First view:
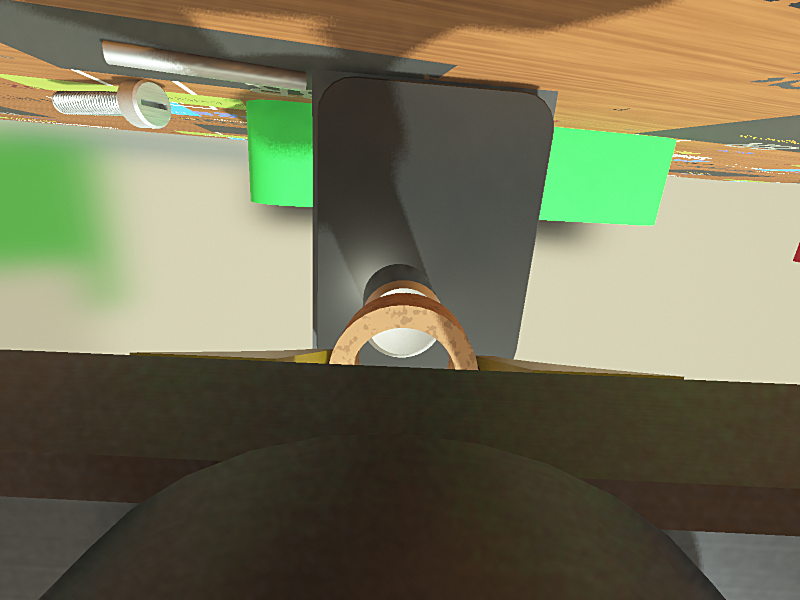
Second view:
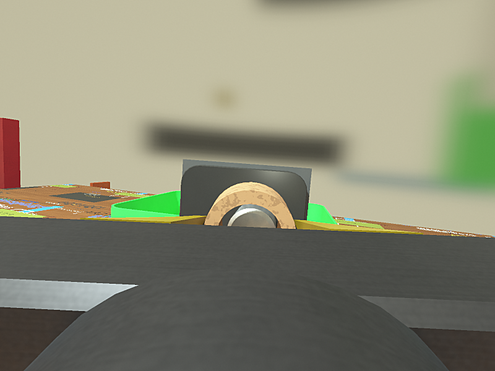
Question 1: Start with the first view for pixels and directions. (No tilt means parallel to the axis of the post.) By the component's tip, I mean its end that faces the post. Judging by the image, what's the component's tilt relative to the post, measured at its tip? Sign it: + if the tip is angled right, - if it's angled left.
4°

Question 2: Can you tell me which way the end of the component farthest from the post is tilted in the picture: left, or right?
Left

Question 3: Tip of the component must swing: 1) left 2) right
1

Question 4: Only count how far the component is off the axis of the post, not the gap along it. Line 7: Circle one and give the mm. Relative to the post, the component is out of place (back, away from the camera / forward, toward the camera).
Back, away from the camera, 8 mm

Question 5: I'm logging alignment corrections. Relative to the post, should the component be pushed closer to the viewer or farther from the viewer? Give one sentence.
It should be pushed closer to the viewer.

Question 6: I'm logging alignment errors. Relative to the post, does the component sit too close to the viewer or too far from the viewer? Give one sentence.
It sits too far from the viewer.

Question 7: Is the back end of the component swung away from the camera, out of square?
No

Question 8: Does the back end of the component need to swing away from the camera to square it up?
Yes

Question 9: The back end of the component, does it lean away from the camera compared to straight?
No

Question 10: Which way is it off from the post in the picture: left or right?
Left

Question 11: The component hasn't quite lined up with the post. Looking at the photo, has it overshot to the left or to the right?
It has overshot to the left.
